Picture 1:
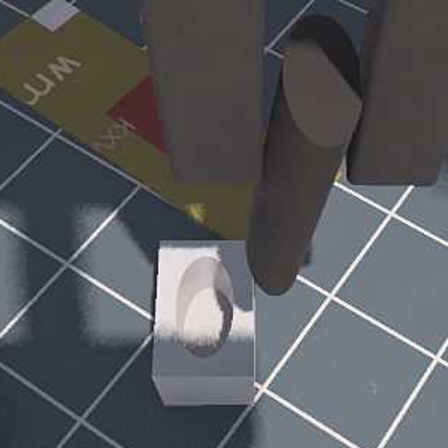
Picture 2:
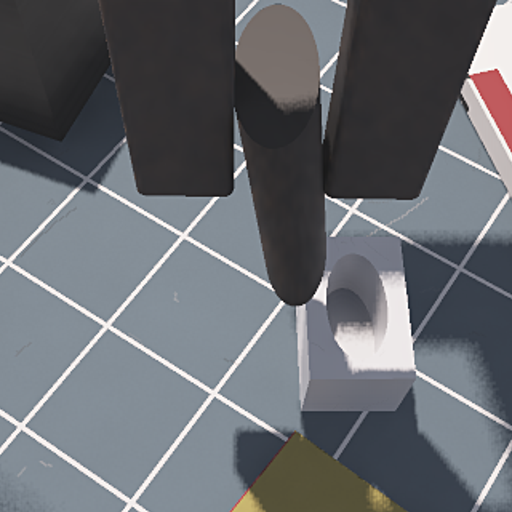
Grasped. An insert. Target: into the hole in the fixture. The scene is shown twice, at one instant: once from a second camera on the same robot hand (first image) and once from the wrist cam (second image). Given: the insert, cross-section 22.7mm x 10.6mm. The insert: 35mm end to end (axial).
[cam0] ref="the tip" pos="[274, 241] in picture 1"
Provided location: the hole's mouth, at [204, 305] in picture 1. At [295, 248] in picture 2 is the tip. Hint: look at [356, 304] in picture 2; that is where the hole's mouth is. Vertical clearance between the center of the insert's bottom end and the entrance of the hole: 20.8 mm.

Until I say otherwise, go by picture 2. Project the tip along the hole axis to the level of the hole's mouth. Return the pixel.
[285, 311]
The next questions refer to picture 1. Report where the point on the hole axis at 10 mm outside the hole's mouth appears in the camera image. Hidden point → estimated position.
[200, 280]
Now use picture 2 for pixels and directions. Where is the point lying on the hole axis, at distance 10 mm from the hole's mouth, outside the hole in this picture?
[366, 276]
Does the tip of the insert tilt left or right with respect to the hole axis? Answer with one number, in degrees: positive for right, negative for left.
+9
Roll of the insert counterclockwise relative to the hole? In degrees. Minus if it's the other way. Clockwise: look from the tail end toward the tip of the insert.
-1
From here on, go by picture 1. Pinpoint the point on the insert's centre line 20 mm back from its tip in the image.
[297, 162]
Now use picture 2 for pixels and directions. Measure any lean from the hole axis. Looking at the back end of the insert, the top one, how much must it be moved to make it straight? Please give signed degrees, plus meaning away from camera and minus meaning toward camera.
+3°
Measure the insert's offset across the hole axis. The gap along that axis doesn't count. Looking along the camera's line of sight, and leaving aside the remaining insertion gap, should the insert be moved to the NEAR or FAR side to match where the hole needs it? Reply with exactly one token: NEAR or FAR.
FAR
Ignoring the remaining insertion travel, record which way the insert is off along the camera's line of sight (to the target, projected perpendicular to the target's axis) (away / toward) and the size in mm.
Toward, 5.1 mm
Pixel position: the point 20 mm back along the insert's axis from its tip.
[285, 164]
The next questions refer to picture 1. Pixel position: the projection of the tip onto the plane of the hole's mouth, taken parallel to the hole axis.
[272, 299]
